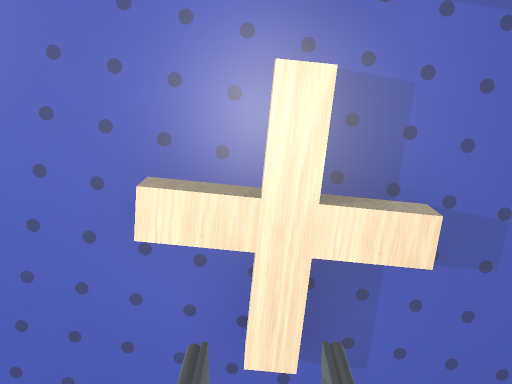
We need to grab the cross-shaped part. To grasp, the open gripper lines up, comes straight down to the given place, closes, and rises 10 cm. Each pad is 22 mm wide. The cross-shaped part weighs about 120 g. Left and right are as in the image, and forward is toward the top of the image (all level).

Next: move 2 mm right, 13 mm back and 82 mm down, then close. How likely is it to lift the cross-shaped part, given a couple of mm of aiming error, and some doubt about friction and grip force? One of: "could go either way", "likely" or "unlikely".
could go either way
